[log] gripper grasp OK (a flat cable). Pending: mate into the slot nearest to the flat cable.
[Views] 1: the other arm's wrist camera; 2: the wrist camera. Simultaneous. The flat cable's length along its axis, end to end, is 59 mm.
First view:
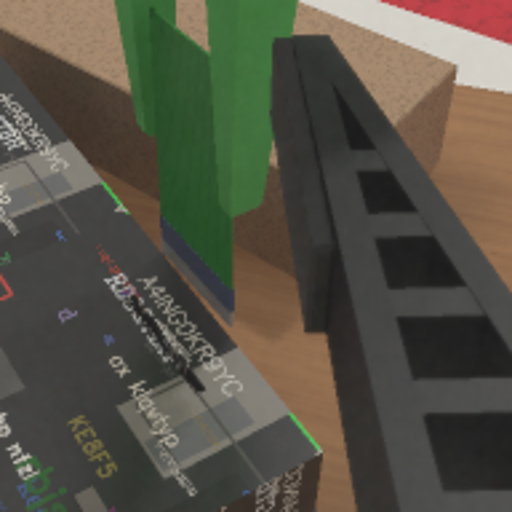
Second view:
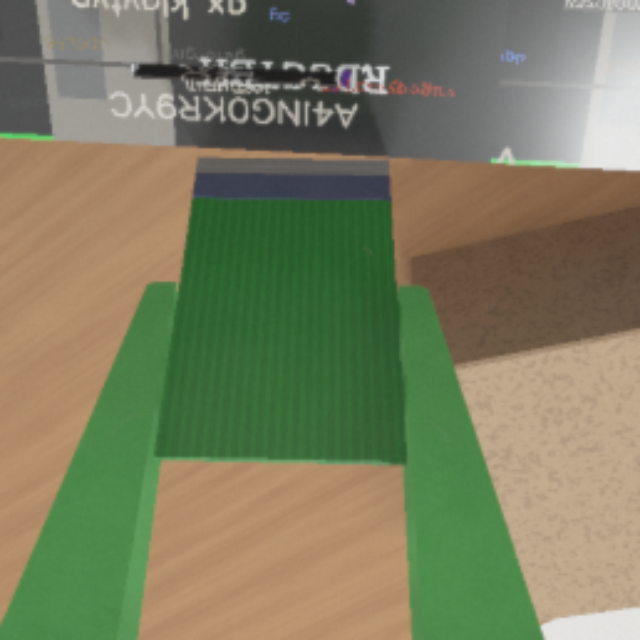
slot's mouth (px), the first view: (163, 341)
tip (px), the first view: (196, 286)
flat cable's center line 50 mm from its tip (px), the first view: (190, 83)
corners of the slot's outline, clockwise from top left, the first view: (125, 298), (133, 294), (205, 389), (196, 393)
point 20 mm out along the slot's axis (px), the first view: (162, 271)
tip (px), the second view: (293, 161)
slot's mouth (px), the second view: (234, 74)
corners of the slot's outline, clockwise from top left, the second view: (133, 64), (336, 73), (336, 85), (134, 76)
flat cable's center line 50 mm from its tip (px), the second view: (282, 401)
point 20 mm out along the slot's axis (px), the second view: (213, 151)
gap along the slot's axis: 1.1 mm
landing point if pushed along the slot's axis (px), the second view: (293, 157)
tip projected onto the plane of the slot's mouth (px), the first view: (196, 290)
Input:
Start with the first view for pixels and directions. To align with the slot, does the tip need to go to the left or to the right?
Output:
left
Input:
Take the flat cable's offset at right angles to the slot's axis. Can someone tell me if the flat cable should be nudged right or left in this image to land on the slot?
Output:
It should be nudged left.
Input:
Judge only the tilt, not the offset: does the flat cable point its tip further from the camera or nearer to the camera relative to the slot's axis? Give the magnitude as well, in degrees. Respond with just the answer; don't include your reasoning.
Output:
nearer, 4 degrees
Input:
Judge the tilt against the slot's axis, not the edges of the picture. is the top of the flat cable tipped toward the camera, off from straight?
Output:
no
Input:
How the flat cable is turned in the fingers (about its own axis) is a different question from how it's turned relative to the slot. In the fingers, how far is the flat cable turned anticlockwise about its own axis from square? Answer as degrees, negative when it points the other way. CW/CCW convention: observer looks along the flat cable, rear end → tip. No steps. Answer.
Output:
0
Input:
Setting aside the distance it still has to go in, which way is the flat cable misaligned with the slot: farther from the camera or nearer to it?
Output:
Farther
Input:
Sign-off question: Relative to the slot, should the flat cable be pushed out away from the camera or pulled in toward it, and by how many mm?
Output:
In toward the camera, 13.6 mm
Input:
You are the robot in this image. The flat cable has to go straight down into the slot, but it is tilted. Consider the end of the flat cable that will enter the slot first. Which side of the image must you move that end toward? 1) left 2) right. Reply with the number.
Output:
1
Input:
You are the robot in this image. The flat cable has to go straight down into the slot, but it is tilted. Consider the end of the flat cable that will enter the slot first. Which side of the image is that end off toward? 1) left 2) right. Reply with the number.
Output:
2
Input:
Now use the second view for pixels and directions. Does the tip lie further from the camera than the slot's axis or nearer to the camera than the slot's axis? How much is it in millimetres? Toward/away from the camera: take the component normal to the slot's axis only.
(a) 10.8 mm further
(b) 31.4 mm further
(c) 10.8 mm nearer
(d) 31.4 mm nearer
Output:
a
